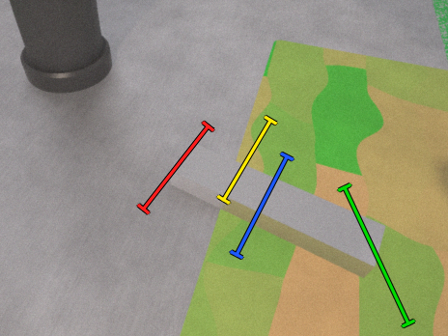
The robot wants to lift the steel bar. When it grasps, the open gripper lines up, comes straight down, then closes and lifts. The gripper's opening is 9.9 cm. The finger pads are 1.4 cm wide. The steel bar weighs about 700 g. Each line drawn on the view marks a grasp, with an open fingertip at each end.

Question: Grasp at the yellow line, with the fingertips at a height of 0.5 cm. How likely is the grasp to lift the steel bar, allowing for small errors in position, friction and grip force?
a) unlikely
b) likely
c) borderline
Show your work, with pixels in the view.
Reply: Open fingertips: [223, 199] and [270, 120]
Way in: a finger hits the steel bar at [233, 194].
Answer: a
